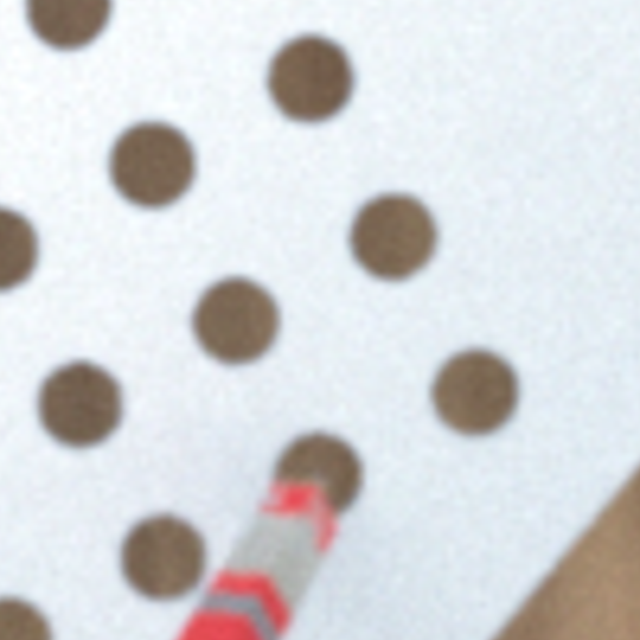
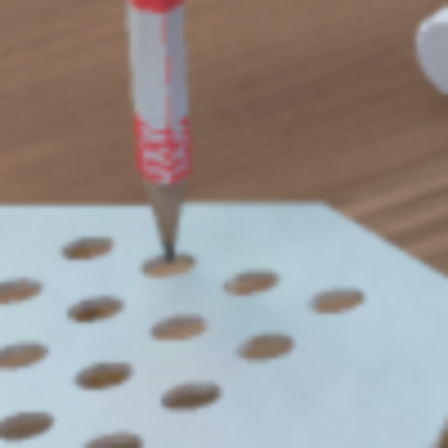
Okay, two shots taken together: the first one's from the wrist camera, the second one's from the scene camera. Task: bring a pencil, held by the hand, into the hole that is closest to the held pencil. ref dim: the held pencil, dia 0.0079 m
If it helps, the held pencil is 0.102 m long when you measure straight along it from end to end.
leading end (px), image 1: x=318, y=479
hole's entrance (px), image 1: x=318, y=475
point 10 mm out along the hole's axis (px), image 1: x=329, y=492
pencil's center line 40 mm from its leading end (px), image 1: x=251, y=599
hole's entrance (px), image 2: x=168, y=265
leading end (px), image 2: x=169, y=263
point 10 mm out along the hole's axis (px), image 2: x=153, y=204
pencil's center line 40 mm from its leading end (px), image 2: x=156, y=27
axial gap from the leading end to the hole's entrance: 0.2 mm
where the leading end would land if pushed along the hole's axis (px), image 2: x=170, y=264
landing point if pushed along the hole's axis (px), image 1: x=318, y=478
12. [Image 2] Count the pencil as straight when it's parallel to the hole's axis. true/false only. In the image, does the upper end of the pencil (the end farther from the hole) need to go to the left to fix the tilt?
true
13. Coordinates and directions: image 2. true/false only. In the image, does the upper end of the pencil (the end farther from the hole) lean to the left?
false
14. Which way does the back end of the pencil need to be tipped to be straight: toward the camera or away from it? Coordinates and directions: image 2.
The back end needs to be tipped away from the camera.
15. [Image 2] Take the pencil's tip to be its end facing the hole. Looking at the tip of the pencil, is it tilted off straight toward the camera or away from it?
Away
